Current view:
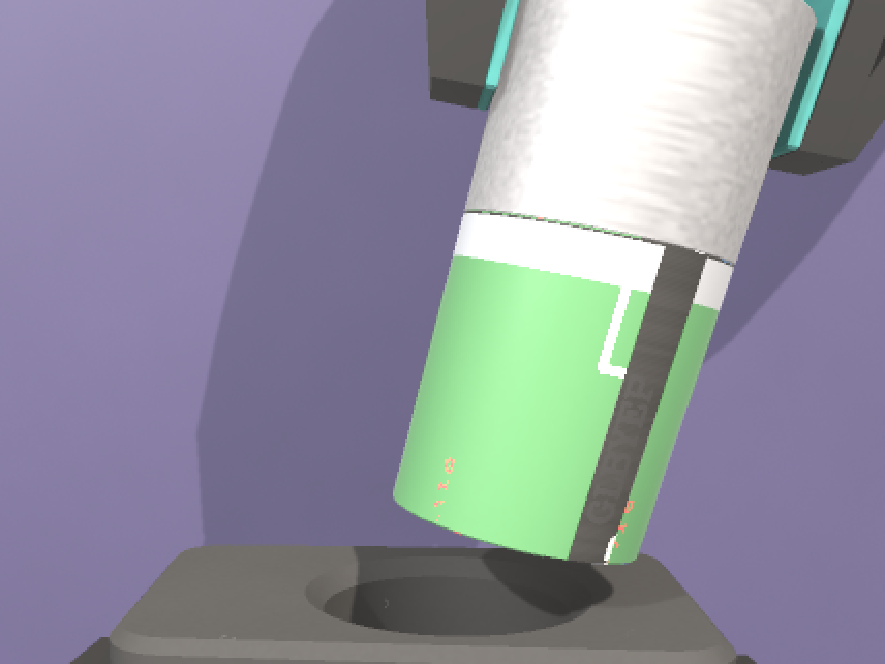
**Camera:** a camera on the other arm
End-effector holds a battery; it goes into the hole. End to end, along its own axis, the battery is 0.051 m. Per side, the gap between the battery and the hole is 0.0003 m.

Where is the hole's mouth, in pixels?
(445, 591)
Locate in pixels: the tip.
(511, 526)
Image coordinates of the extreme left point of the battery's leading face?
(392, 496)
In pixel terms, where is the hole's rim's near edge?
(440, 629)
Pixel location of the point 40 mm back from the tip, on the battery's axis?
(630, 119)
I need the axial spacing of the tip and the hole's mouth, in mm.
7.2 mm
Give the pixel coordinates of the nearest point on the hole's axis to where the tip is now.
(447, 526)
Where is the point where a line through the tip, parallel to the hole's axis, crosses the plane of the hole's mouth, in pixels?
(508, 590)
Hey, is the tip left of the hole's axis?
no
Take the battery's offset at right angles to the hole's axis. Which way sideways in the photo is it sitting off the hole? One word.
right
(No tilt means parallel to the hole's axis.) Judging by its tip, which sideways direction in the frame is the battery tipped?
Left
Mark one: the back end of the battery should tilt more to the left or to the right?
left
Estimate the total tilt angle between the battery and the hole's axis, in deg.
13°
